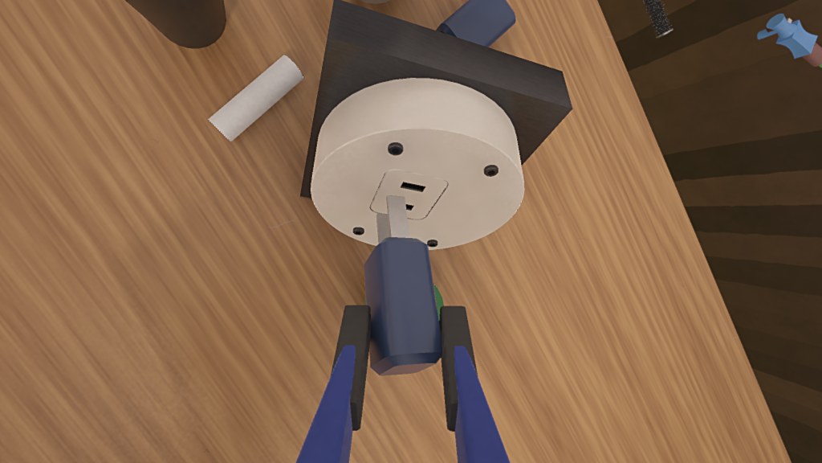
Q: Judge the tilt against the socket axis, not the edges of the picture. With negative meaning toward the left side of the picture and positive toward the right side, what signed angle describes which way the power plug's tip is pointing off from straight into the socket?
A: -7°
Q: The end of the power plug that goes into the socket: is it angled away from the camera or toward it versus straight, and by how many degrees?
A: Toward the camera, 4°
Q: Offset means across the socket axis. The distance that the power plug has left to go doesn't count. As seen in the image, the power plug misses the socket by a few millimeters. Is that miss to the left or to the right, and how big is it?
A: To the left, 6.2 mm
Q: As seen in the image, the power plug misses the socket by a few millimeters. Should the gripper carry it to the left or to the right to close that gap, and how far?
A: To the right, 6.2 mm
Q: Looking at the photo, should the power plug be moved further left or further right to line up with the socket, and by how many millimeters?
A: Further right, 6.2 mm
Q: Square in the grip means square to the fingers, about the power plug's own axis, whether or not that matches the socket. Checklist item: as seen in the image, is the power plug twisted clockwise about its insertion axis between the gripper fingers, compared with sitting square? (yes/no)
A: Yes
